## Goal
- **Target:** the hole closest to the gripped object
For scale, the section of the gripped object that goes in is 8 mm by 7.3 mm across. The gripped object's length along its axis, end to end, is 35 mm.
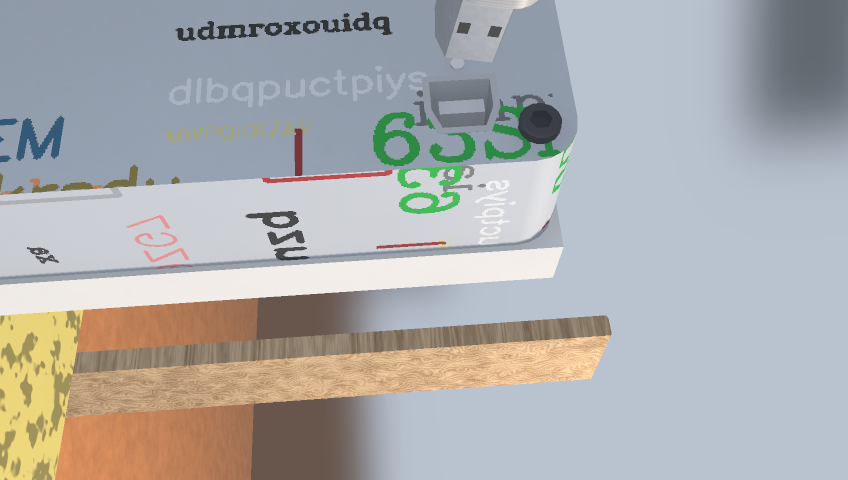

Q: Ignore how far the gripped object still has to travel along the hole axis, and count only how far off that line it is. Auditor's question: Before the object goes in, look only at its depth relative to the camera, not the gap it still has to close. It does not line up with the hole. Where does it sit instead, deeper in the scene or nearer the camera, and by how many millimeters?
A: Nearer the camera, 2.8 mm
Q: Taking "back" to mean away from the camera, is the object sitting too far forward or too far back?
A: too far forward
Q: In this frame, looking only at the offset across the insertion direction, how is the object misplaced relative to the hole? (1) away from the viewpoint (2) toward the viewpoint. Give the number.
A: 2
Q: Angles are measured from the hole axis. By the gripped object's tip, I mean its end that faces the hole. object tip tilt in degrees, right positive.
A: -10
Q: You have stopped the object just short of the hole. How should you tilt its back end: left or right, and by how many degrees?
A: Left, 10°
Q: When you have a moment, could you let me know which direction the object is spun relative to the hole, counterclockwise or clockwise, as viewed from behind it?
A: Clockwise
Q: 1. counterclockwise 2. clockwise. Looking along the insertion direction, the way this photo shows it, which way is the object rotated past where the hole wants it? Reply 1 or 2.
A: 2
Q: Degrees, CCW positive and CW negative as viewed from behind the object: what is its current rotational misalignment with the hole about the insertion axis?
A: -4°
